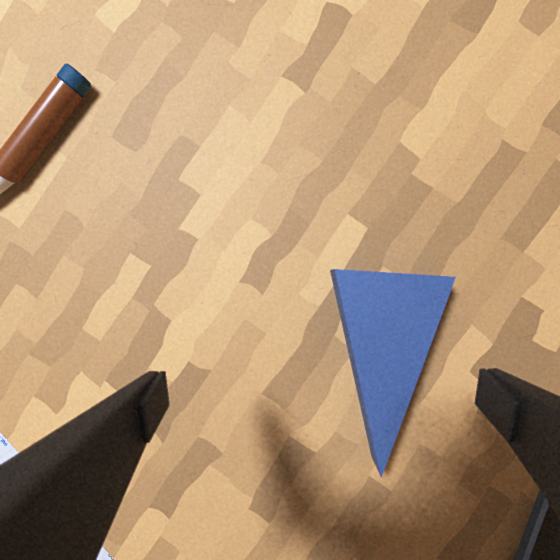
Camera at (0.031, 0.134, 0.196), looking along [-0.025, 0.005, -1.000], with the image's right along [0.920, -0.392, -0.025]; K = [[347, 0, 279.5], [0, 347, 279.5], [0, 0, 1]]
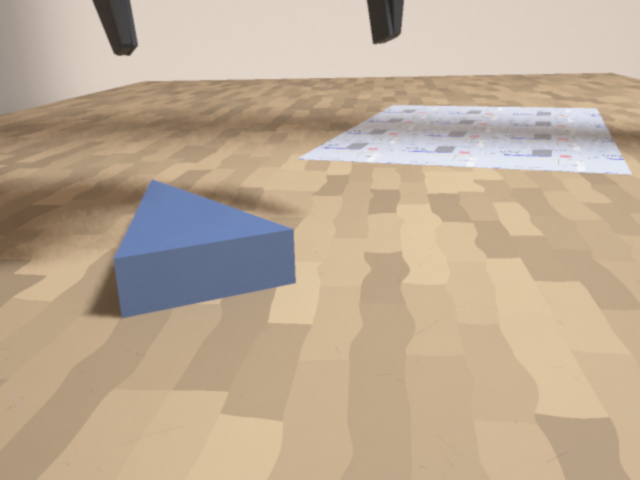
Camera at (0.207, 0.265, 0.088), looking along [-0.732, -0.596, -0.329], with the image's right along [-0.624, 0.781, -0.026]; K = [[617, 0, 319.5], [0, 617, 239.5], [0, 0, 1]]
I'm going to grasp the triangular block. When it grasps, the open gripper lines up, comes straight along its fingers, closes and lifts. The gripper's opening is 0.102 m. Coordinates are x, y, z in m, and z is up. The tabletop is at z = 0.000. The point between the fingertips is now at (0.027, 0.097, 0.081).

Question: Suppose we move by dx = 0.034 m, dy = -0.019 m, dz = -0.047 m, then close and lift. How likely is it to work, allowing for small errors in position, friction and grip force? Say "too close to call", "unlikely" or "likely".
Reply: unlikely
